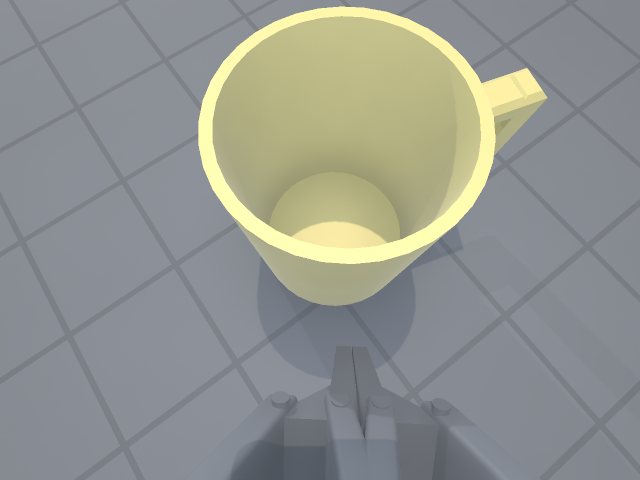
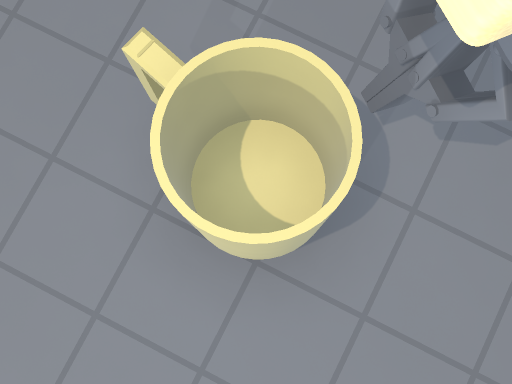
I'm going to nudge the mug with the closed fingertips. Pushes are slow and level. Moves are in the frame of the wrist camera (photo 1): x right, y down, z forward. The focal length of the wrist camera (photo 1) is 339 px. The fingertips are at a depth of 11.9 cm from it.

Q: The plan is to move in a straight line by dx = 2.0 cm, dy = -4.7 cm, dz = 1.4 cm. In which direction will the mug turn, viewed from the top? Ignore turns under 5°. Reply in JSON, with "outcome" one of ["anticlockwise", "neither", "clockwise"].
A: {"outcome": "anticlockwise"}
